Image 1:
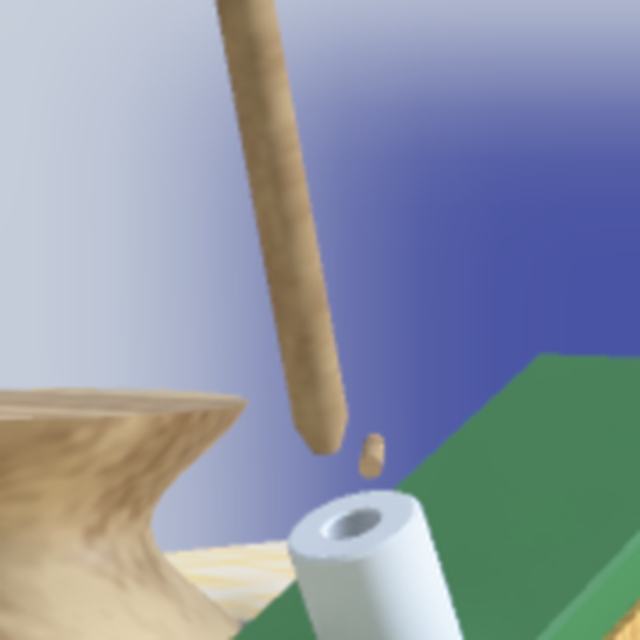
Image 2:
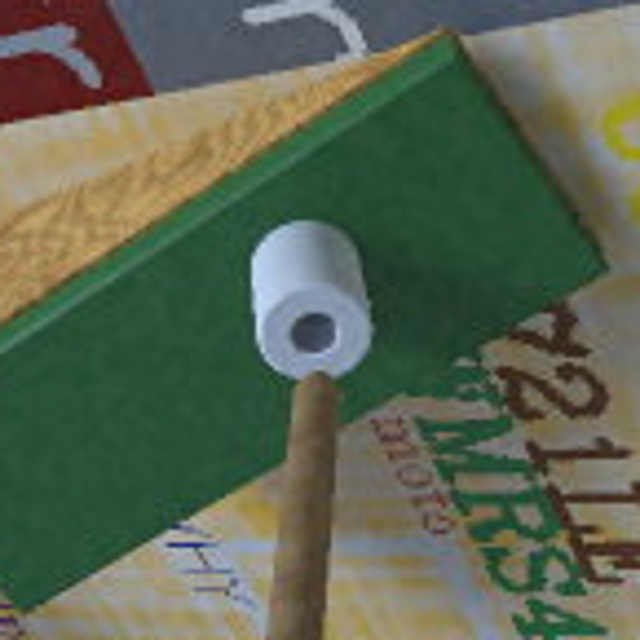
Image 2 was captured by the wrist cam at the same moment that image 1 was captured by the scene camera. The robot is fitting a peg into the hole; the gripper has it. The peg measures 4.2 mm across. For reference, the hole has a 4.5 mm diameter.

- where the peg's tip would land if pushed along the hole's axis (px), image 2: (313, 345)
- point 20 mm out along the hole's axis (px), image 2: (333, 454)
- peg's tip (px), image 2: (319, 379)
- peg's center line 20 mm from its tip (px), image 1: (282, 208)
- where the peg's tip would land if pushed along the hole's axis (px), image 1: (348, 518)
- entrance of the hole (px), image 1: (352, 523)
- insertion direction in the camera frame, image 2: [0.04, -0.46, 0.88]
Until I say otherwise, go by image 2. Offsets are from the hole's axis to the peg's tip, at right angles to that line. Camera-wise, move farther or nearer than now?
Nearer
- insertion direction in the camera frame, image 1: [0.22, 0.86, 0.46]
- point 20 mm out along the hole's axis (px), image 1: (278, 297)
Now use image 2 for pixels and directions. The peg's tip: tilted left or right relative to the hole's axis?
right
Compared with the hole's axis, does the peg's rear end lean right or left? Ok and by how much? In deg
7° left
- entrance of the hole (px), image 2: (315, 334)
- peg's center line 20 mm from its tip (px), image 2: (306, 508)
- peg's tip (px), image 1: (326, 450)
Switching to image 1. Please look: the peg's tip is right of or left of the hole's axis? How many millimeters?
0.2 mm left
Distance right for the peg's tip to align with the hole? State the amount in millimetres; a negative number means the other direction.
+0.2
